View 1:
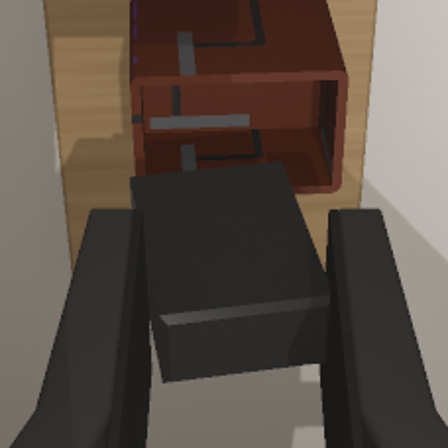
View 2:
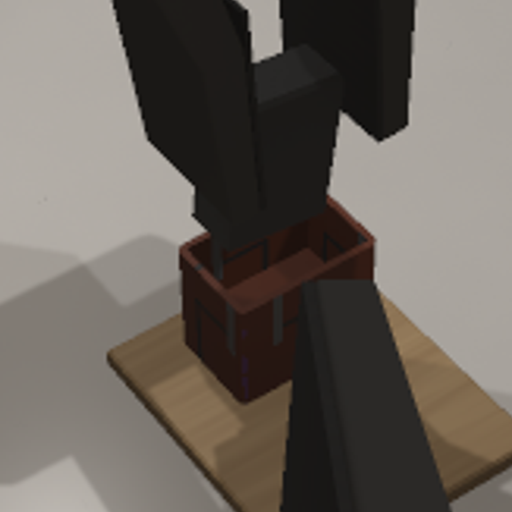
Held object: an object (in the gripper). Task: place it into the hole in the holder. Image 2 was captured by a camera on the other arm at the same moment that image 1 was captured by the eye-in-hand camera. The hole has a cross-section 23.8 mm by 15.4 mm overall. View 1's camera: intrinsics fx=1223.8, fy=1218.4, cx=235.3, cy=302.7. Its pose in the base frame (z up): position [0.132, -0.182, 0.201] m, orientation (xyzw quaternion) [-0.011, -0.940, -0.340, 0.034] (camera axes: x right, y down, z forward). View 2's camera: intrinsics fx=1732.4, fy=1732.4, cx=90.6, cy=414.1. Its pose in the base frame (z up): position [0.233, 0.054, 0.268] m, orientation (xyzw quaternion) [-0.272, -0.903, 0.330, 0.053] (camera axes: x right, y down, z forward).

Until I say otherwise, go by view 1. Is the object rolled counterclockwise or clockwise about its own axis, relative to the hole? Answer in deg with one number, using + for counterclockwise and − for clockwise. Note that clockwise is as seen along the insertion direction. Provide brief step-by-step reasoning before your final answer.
Across its leading end, its midline runs from (137, 205) to (272, 191)
Matched to the hole, that would run from (137, 205) to (272, 191)
So it's rolled about 0°
So: 0
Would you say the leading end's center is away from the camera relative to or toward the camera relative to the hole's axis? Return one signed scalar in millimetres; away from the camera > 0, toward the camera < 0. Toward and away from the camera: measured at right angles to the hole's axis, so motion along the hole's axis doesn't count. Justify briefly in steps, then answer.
View 1: leading end at (205, 198), hole at (239, 137)
View 2: leading end at (258, 217), hole at (276, 244)
Let g be the gap along the axis, d the offset away from view 1's camera, and s the offset to the right in view 1
s ≈ -4.9 mm
In view 1 it looks 6.5 mm out along the axis: 0.53 g + 0.84 d + 0.03 s = 6.5
In view 2 it looks 4.0 mm out along the axis: 0.7 g - 0.54 d + 0.47 s = 4.0
Solving: g = 10.2 mm, d = 1.5 mm
So: +1.5
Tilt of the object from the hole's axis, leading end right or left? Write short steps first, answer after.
Leading end at (205, 198)
20 mm back along its center line: (236, 305)
If it were straight, that would be at (215, 306)
The difference has a component of 21.4 px right
At about 9.45 px/mm, that's 21.4 / 9.45 = 2.3 mm
Its back end leans asin(2.3 / 20) = 7° that way, so its leading end points left
So: Left
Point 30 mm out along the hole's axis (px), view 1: (260, 289)
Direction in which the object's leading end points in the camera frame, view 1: [-0.18, -0.64, 0.75]
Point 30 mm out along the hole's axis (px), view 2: (276, 97)
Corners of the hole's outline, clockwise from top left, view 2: (186, 248), (309, 185), (368, 240), (242, 307)
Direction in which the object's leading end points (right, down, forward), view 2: [-0.02, 0.67, 0.74]
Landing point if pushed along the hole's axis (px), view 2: (258, 264)
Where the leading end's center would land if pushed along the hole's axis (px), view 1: (201, 151)
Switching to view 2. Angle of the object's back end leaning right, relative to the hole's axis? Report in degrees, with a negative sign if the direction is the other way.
+6
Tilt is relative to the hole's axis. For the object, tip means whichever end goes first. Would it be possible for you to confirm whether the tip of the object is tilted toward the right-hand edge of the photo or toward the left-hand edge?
It is tilted toward the left-hand edge.
